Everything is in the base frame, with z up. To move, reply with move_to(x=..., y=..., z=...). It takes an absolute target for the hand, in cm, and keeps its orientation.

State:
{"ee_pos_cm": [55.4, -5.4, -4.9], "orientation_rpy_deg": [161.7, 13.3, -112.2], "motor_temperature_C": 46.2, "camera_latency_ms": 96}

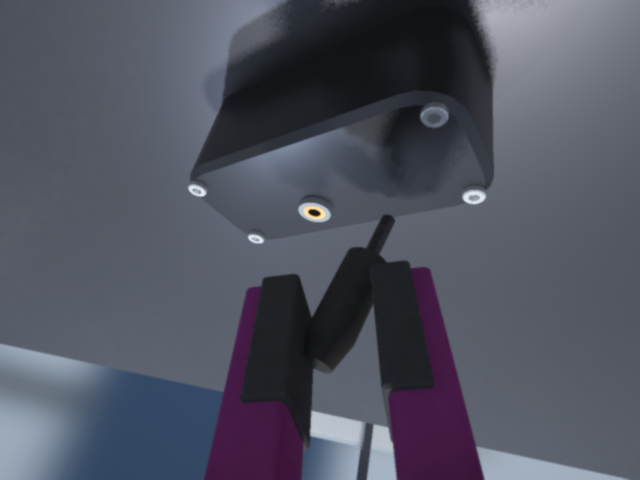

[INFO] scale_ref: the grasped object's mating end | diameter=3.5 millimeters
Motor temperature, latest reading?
46.2 C

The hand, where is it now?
[55.4, -5.4, -4.9]
